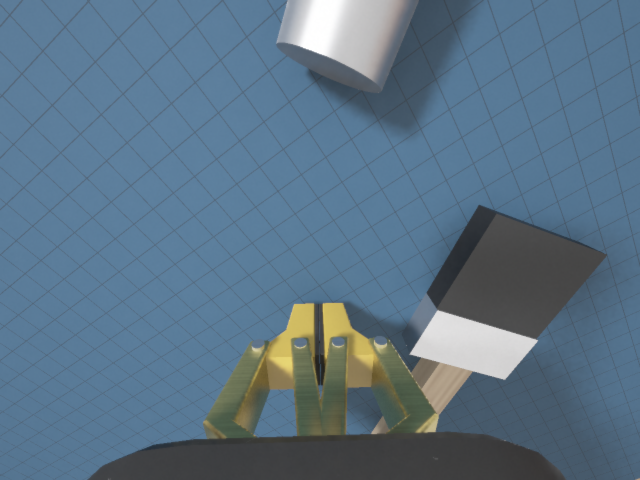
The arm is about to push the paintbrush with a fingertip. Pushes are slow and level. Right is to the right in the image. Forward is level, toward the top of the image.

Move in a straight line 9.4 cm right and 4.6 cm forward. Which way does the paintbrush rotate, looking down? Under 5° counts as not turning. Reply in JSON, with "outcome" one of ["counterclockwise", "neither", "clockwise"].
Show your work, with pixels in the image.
The push goes from (318, 317) to (554, 222).
In the image, it goes mostly right.
The center of mass is at (459, 345).
The push's line passes above the center of mass.
Pushing right, above the center of mass, turns it clockwise.
Answer: {"outcome": "clockwise"}

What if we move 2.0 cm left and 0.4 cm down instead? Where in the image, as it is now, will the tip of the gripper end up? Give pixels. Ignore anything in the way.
(276, 312)
